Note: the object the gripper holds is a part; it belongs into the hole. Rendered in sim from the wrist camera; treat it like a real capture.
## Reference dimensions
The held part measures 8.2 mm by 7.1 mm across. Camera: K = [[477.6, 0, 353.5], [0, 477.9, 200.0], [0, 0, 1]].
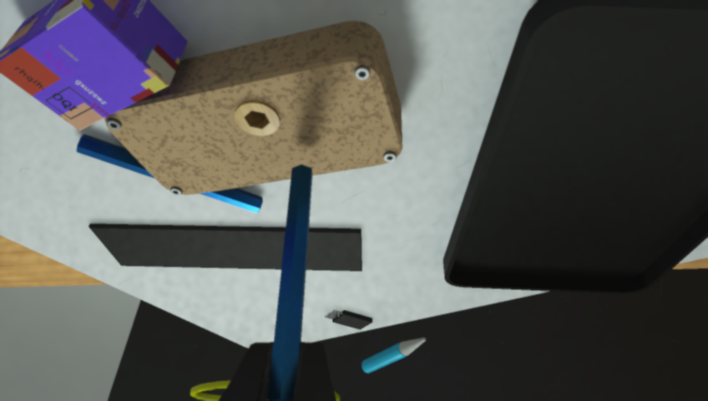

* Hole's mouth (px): (257, 120)
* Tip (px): (302, 170)
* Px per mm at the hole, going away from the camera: 2.2
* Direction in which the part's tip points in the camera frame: [0.00, -0.79, 0.61]
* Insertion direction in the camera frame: [0.04, -0.80, 0.60]
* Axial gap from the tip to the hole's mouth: 5.6 mm
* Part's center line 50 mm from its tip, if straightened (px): (284, 301)
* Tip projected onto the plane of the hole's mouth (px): (304, 159)
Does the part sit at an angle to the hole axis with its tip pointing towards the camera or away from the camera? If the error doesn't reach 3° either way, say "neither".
neither
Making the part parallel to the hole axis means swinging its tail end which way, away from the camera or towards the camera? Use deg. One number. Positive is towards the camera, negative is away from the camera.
-1
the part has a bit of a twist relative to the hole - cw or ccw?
cw
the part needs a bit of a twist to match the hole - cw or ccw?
ccw
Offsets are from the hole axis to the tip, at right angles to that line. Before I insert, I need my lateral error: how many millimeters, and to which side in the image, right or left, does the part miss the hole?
18.1 mm, right
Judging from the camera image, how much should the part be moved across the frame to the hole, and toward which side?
18.1 mm toward the left
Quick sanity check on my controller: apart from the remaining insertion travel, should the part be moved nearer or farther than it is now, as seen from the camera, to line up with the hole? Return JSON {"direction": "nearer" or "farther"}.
{"direction": "nearer"}
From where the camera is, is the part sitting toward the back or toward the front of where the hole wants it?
back
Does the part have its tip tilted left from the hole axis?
Yes
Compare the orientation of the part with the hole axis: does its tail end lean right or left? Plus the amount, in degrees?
Right, 2°
